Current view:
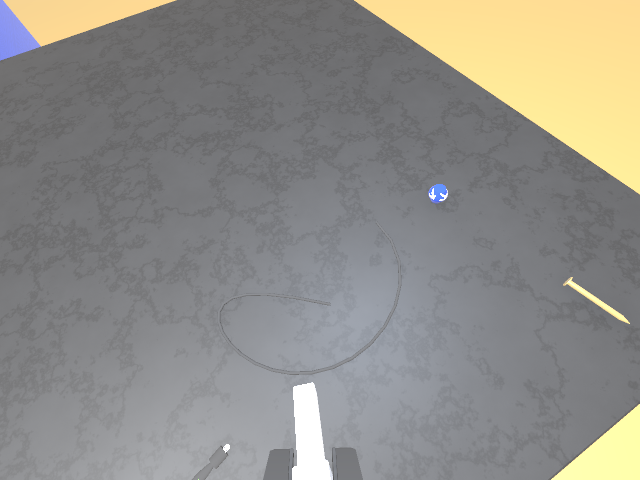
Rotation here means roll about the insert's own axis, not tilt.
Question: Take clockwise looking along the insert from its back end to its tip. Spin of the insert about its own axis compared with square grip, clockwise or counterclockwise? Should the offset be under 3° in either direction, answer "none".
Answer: Counterclockwise
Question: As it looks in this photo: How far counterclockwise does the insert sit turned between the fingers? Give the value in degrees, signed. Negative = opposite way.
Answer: +9
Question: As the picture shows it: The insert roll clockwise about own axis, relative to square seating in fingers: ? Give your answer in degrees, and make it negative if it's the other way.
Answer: -9
